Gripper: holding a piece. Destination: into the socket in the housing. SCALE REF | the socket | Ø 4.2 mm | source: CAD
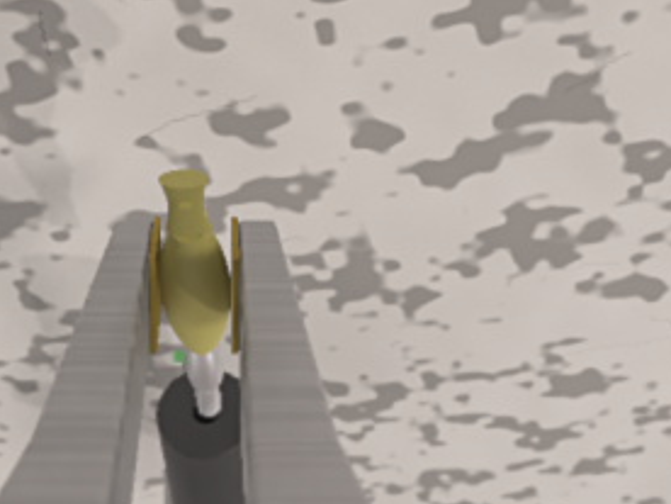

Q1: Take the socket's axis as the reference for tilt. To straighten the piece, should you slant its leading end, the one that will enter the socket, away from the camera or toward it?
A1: toward
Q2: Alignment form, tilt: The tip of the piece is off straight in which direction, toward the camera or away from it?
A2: The tip is off straight by 5° away from the camera.
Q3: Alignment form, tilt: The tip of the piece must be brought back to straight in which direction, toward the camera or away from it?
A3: The tip must be brought back 5° toward the camera.
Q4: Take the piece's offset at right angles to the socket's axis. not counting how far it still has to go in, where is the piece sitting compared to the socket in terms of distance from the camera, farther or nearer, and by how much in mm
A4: nearer, 4.2 mm
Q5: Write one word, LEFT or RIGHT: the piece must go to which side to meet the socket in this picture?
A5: LEFT
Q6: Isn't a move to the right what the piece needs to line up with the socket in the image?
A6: No
